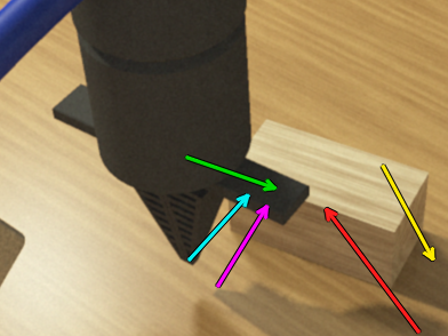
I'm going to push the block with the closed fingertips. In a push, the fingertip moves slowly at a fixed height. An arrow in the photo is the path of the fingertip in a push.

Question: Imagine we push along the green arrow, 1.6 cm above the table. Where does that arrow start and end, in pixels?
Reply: From (187, 157) to (274, 188)

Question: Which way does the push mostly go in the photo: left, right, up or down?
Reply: right

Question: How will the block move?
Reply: It slides along with almost no turn.
